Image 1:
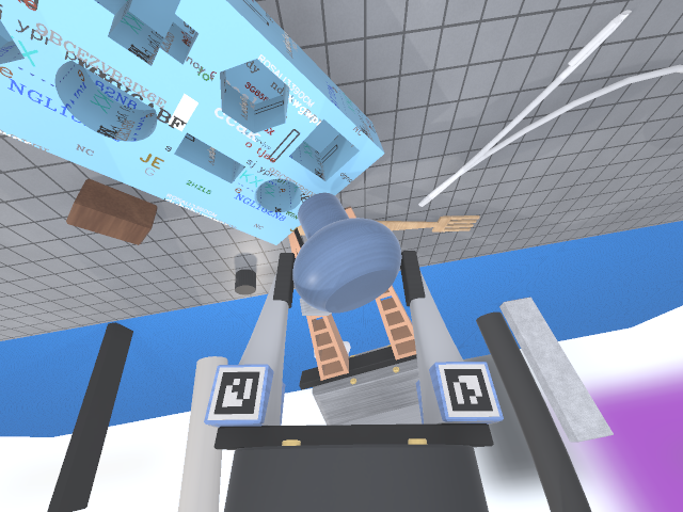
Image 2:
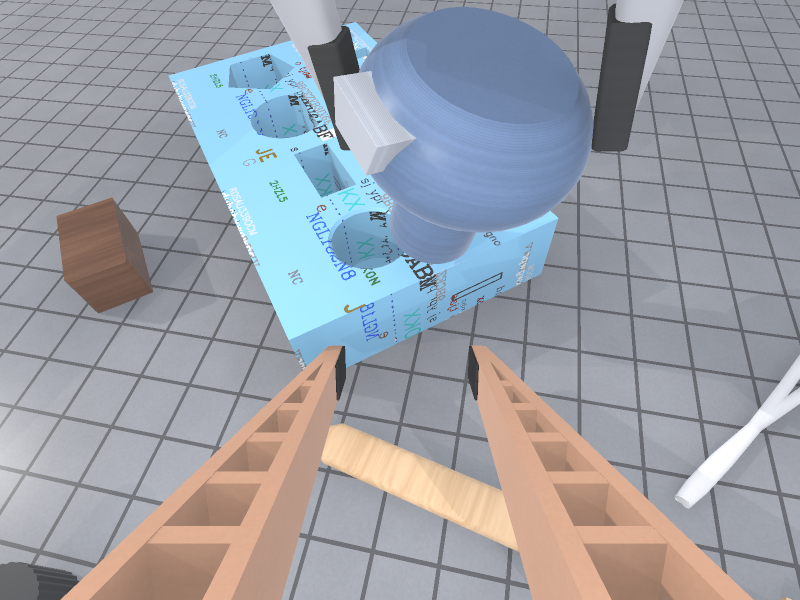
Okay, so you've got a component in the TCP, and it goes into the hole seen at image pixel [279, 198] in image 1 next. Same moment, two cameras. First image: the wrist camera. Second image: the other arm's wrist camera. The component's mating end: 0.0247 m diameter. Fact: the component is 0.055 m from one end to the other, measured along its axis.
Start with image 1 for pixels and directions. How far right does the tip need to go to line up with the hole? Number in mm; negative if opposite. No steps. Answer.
-20
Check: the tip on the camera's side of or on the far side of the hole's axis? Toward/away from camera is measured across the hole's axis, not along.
far side
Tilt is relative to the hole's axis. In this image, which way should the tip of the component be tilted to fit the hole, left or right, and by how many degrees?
Right, 14 degrees
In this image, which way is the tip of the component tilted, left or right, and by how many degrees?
Left, 14 degrees
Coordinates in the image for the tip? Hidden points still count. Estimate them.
(318, 209)
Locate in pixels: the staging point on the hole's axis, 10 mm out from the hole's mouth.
(280, 211)
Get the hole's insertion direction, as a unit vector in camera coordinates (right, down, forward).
[-0.16, -0.81, 0.56]
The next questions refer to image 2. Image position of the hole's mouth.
(369, 236)
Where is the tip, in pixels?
(429, 230)
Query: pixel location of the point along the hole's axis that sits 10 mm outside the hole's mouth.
(366, 214)
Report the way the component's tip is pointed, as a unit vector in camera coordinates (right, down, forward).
[-0.19, 0.48, 0.85]
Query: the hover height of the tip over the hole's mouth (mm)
10 mm
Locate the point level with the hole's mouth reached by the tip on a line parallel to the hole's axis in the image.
(429, 252)
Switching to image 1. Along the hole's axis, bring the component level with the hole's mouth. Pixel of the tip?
(316, 196)
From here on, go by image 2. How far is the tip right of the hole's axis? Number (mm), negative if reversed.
+19
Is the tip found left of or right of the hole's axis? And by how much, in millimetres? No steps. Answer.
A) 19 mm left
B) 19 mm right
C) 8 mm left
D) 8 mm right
B
